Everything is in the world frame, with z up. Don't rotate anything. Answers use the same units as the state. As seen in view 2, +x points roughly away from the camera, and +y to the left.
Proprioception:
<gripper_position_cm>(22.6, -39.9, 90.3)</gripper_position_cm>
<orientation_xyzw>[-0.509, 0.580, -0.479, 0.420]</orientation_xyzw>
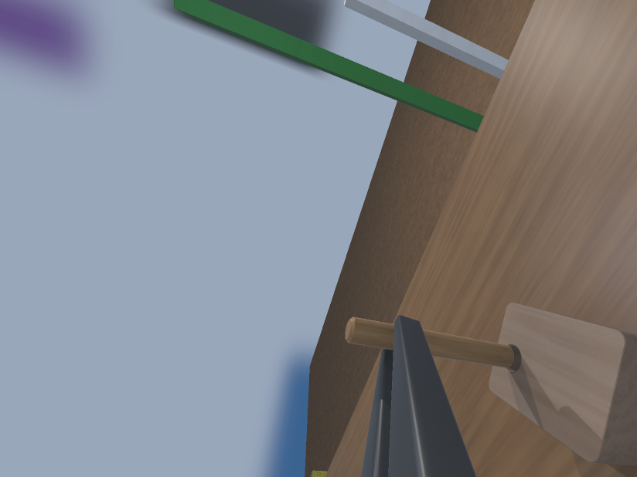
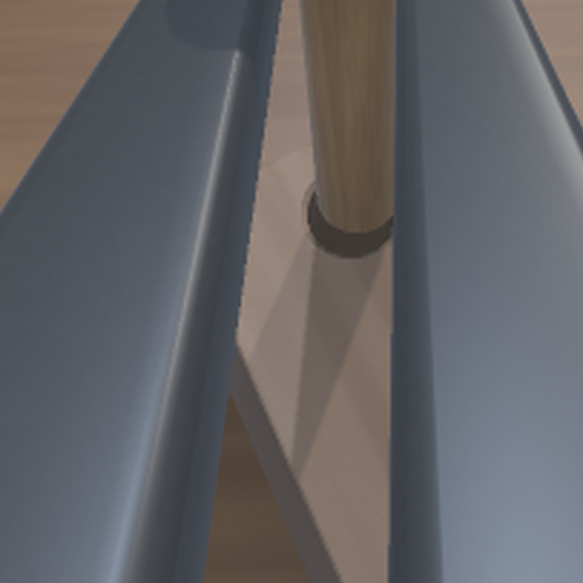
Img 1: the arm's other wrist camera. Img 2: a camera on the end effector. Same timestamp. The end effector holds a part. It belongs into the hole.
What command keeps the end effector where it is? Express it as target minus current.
(0.0, 0.0, 0.0)

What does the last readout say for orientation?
[-0.509, 0.580, -0.479, 0.420]

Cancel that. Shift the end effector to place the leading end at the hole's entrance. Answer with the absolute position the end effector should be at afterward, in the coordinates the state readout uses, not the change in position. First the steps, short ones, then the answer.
Now at (22.6, -39.9, 90.3)
Move by (0.0, 0.1, -0.2)
x: 22.6 + 0.0 = 22.6
y: -39.9 + 0.1 = -39.8
z: 90.3 - 0.2 = 90.1
Answer: (22.6, -39.8, 90.1)
